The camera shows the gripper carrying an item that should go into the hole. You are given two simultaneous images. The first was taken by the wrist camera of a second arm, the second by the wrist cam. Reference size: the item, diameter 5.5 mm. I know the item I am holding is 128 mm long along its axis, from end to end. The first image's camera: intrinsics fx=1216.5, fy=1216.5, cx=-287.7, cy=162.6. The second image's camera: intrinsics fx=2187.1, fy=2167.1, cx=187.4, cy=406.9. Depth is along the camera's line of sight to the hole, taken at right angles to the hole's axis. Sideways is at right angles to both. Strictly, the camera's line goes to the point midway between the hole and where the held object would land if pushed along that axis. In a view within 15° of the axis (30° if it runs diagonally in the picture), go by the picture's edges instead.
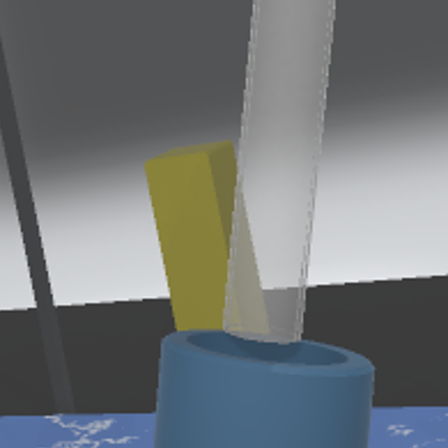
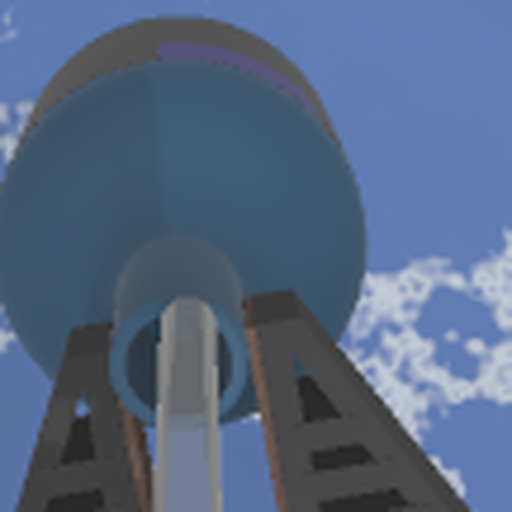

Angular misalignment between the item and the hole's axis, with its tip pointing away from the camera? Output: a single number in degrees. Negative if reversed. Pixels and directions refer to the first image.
4
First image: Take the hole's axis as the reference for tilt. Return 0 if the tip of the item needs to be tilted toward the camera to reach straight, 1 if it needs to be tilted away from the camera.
0
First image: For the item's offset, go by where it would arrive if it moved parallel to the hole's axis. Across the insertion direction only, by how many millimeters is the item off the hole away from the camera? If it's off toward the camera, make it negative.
+4.7 mm
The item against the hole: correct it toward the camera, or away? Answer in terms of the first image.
toward the camera
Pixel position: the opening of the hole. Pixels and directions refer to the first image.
(265, 348)
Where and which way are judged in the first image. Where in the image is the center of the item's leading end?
(261, 333)
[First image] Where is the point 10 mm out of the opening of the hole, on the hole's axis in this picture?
(276, 213)
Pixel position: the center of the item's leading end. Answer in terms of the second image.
(187, 323)
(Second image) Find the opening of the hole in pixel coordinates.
(179, 365)
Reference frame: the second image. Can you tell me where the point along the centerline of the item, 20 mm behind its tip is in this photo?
(187, 388)
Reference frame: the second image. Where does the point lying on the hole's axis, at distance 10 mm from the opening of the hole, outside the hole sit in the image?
(178, 392)
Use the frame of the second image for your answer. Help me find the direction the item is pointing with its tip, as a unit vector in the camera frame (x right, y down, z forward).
[0.00, -0.34, 0.94]
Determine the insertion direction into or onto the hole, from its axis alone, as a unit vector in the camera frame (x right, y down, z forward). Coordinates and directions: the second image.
[0.00, -0.28, 0.96]
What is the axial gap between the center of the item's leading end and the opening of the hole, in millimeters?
0.3
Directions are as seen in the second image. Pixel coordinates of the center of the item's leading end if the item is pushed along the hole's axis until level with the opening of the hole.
(187, 322)
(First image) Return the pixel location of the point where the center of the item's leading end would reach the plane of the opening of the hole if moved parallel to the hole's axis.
(261, 337)
